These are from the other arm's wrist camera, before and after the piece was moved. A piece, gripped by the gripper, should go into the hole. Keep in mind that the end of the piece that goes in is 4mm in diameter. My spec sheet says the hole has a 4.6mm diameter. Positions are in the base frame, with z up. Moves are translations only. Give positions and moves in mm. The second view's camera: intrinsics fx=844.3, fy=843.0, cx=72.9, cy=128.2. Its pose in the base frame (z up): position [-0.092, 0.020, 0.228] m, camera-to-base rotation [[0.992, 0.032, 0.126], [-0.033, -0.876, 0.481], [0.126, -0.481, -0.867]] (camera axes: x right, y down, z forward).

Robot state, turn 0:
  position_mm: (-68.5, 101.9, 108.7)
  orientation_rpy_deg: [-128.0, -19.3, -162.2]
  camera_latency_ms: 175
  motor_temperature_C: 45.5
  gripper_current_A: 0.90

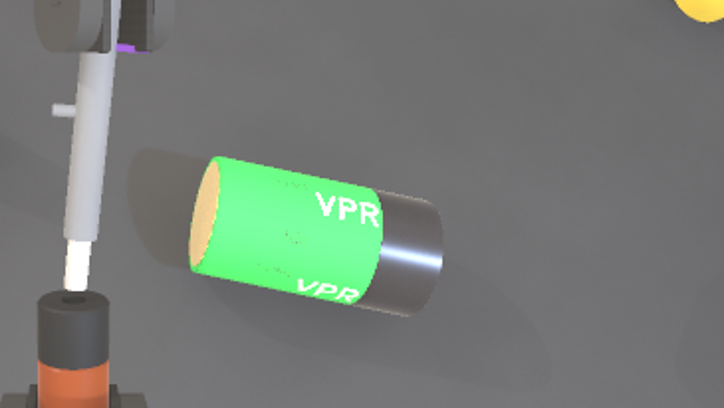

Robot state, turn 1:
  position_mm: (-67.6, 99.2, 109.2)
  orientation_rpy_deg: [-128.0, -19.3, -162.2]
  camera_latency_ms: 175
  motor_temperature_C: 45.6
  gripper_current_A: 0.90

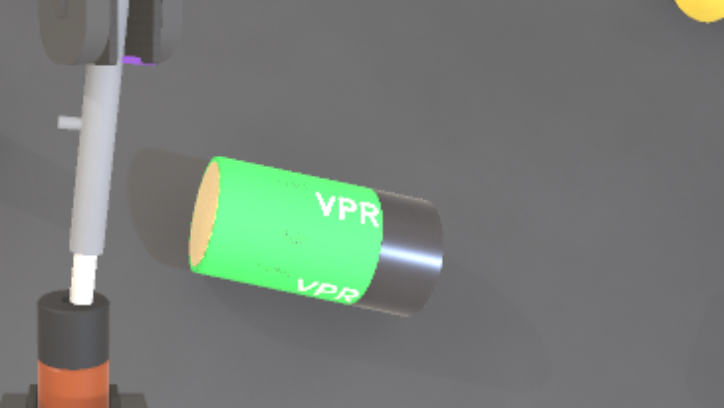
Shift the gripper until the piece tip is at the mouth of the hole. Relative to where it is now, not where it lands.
(-1.1, 0.9, -1.9)
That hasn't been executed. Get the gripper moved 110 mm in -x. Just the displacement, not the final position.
(-110.0, 0.0, 0.0)
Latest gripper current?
0.90 A
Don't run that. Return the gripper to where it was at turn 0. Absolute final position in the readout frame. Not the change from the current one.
(-68.5, 101.9, 108.7)
